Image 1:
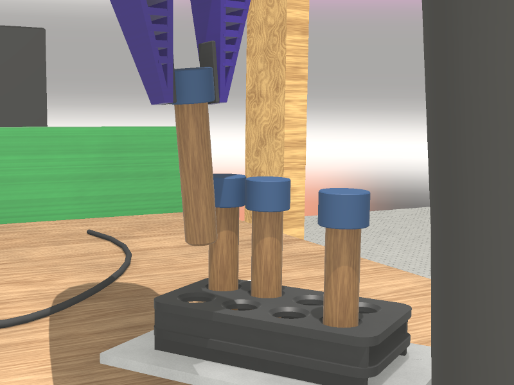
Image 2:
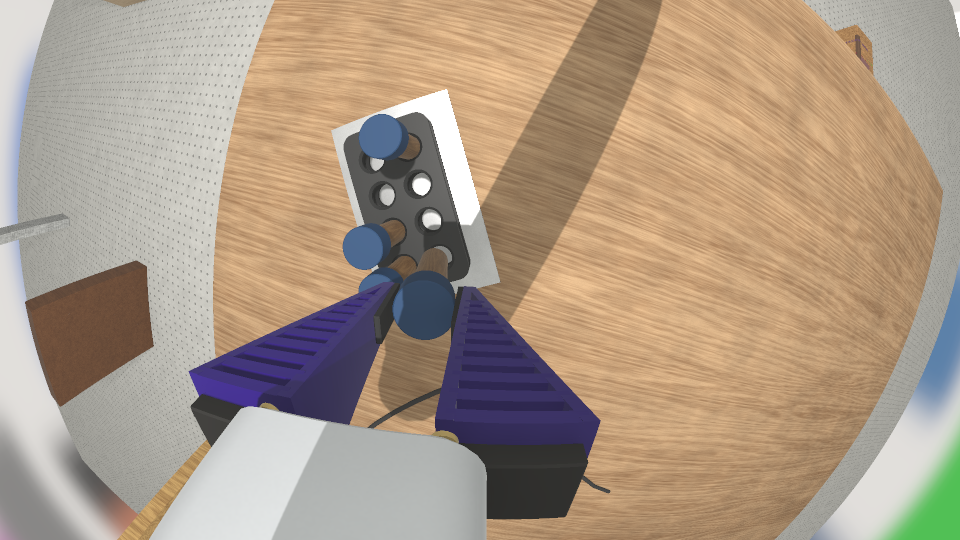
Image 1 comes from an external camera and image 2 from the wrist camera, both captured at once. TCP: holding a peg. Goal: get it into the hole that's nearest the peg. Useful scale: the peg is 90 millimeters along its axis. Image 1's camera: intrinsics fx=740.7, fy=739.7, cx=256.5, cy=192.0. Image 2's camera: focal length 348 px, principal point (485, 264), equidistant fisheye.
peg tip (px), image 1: (201, 242)
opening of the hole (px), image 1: (196, 297)
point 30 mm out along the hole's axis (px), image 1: (196, 242)
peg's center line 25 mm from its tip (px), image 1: (198, 195)
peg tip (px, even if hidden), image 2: (434, 261)
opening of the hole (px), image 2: (439, 258)
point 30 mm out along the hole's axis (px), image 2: (433, 268)
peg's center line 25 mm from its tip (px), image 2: (432, 270)
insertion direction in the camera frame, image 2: [0.02, -0.23, 0.97]
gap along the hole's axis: 30.9 mm
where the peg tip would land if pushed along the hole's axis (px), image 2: (441, 251)
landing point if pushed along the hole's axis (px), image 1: (201, 299)
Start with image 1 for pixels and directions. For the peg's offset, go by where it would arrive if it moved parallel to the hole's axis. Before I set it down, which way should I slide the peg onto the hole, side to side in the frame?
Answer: Left
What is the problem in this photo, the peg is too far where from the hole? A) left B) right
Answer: B
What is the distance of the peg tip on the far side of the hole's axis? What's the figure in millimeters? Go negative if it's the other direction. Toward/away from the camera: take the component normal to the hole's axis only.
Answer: -4.6
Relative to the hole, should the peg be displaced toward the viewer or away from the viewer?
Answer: Away from the viewer
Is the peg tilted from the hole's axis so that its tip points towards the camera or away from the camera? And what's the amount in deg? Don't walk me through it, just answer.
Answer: 5° away
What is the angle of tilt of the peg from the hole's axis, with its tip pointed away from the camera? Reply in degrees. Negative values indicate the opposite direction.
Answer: 5
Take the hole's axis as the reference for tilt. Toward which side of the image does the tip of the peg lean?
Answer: Right
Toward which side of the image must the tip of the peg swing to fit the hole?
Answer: Left
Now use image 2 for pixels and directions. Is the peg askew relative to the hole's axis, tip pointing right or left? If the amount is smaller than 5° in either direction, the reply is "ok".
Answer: left
